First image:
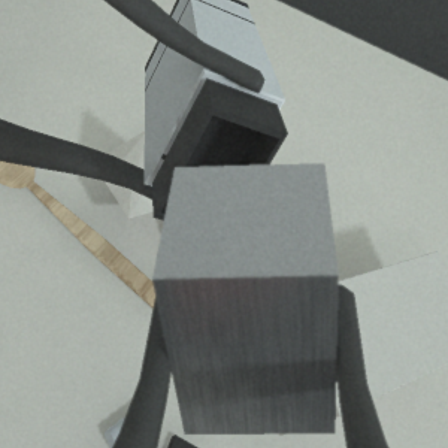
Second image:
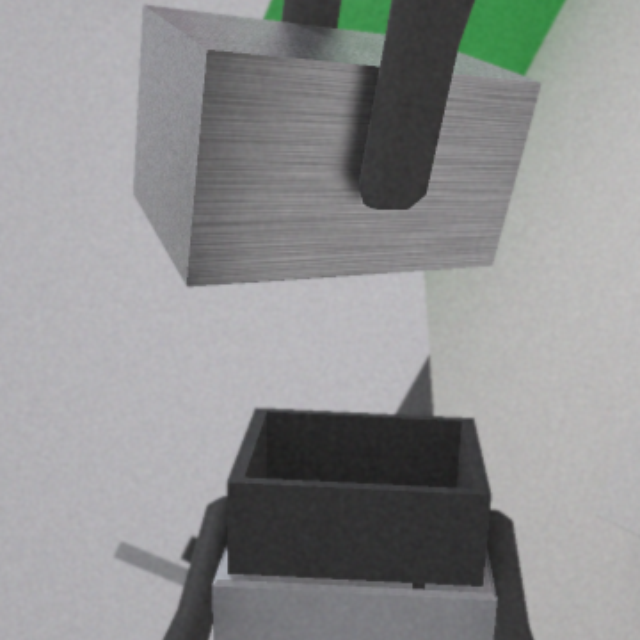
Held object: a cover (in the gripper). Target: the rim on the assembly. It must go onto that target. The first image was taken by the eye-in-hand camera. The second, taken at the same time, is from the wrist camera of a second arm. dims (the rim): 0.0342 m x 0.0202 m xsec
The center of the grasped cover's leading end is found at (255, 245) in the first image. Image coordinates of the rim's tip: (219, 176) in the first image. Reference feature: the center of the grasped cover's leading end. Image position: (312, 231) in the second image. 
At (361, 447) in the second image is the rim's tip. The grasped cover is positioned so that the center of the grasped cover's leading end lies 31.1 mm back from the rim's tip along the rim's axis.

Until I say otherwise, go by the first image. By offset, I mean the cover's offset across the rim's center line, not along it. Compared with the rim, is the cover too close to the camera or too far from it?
Too close
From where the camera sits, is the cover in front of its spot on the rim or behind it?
in front
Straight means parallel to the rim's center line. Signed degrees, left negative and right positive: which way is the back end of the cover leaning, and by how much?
-11°
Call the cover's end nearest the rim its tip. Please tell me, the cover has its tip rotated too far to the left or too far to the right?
Too far to the right.
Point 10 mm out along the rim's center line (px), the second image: (364, 382)
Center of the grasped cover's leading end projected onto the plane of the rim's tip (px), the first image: (235, 152)
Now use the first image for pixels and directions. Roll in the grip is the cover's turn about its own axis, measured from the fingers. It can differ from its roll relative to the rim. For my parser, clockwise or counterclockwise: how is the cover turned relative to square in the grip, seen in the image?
counterclockwise
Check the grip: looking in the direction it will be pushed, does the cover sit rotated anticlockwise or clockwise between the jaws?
It sits rotated anticlockwise between the jaws.
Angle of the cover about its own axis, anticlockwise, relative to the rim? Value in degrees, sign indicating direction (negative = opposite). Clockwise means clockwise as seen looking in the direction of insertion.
31
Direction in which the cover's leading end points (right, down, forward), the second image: [-0.18, 0.91, 0.38]
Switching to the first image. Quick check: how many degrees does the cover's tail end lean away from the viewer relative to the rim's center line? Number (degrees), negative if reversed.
3
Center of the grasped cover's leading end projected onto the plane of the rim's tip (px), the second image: (308, 442)
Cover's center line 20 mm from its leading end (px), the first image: (253, 339)
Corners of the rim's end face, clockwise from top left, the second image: (255, 407), (474, 417), (491, 495), (226, 482)
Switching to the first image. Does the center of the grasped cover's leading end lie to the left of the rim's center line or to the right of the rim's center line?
Right
